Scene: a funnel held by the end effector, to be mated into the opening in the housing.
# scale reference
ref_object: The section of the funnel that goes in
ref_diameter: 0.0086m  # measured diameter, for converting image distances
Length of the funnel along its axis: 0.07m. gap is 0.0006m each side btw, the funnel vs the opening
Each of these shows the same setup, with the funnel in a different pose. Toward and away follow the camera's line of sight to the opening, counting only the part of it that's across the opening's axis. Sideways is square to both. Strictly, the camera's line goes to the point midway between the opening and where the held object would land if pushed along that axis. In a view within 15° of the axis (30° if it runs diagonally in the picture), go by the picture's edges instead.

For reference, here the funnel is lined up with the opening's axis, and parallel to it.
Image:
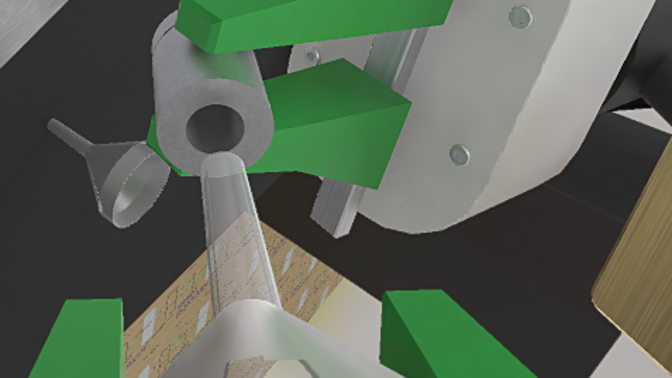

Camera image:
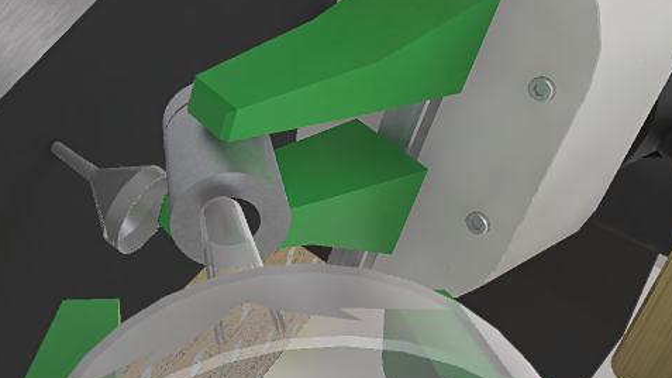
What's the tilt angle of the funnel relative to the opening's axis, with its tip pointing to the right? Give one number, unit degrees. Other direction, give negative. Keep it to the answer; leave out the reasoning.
-2.3

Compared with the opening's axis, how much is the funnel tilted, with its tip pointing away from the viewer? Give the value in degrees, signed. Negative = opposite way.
14.6

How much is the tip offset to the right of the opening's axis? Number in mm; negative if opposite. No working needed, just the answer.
-1.3

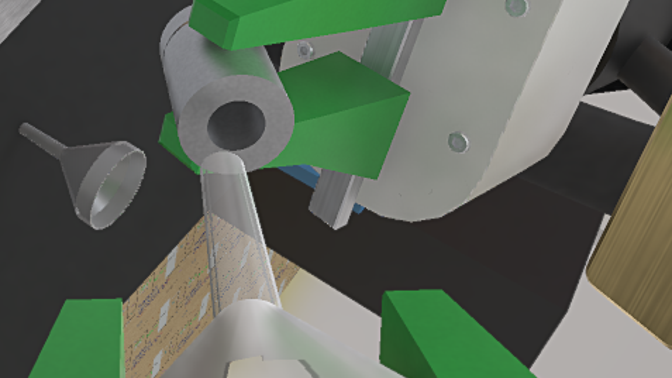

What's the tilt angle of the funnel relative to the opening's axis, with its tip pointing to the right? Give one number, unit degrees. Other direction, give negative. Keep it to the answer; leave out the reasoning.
3.8

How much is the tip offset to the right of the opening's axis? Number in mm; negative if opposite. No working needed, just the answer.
-4.3

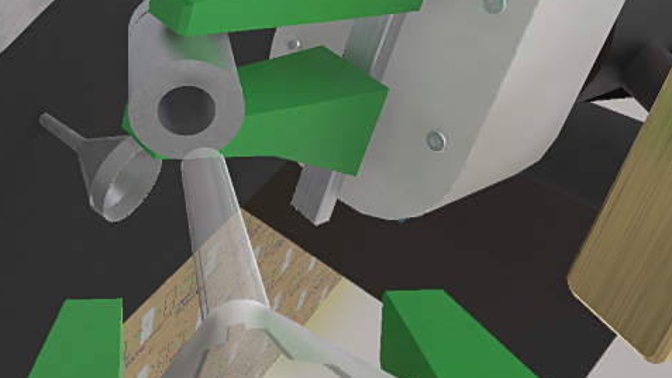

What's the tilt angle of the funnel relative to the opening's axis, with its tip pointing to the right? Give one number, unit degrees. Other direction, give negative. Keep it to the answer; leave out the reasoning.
-2.8

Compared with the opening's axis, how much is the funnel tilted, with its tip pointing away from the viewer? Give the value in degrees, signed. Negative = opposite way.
-1.9

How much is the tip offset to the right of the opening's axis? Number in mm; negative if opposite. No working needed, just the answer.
1.5

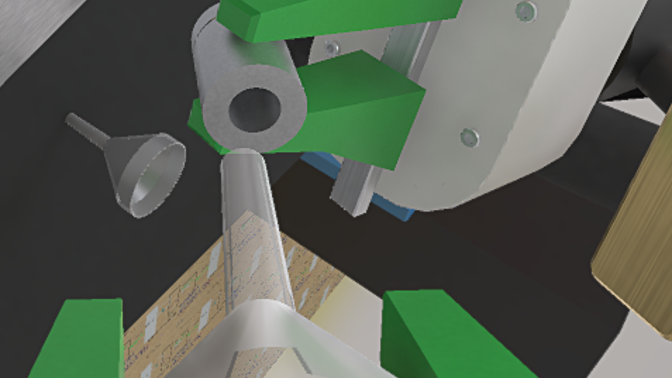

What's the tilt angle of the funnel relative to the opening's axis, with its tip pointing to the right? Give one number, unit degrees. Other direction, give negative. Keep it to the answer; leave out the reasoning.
3.3

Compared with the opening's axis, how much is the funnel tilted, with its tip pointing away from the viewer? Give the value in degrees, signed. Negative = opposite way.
-0.3

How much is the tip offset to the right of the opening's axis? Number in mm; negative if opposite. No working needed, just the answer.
-4.2

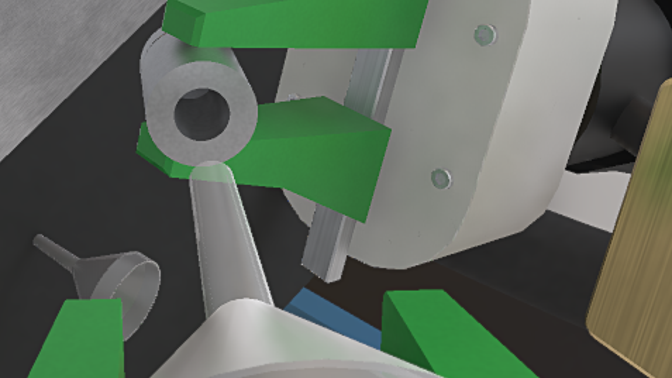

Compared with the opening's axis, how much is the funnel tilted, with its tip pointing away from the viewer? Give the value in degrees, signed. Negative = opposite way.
-8.2

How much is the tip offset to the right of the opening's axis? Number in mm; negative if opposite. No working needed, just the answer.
-1.5

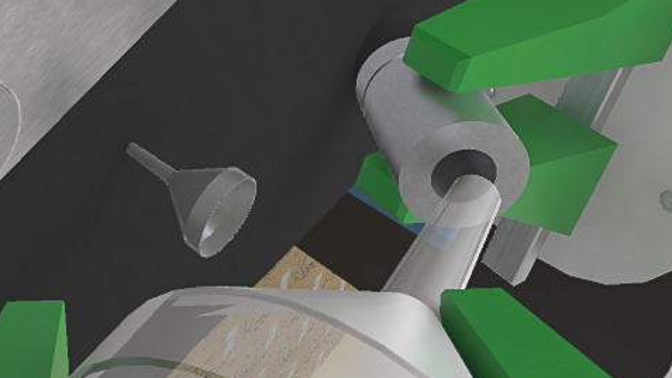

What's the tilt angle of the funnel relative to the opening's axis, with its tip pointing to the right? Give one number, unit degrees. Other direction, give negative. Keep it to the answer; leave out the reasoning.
27.9

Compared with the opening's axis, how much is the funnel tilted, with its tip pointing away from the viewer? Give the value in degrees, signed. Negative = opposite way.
20.7

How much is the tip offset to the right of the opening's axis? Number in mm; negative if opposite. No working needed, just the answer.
0.1

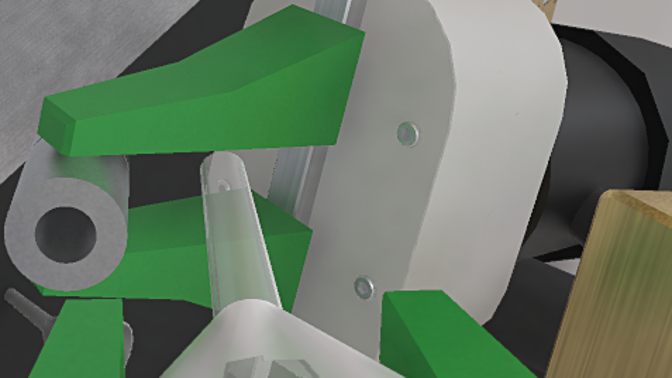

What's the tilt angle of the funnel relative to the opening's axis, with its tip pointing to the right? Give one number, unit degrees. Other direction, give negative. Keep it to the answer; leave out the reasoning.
-0.6

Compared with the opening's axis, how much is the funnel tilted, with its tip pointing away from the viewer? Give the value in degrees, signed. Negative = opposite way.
-13.1

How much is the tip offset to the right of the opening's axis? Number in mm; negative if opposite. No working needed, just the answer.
24.7
